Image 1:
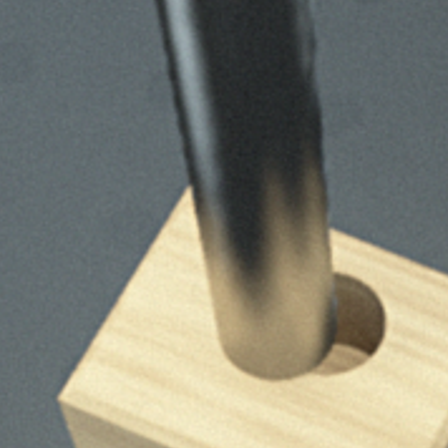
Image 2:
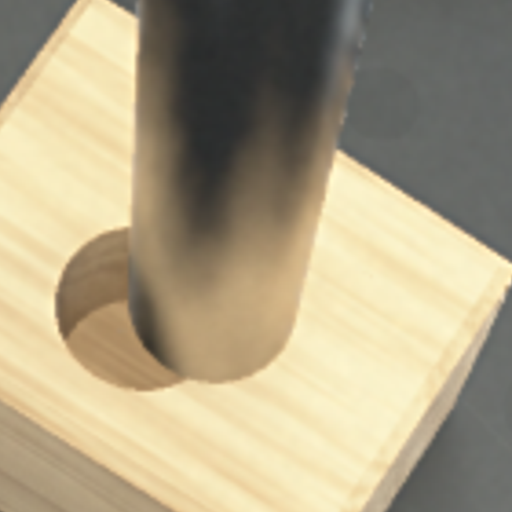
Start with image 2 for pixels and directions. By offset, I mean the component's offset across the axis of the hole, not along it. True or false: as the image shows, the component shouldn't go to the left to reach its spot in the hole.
False
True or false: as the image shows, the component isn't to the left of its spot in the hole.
True
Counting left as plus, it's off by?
-7.5 mm
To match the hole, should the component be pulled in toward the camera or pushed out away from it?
Pulled in
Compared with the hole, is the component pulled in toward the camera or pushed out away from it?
Pushed out
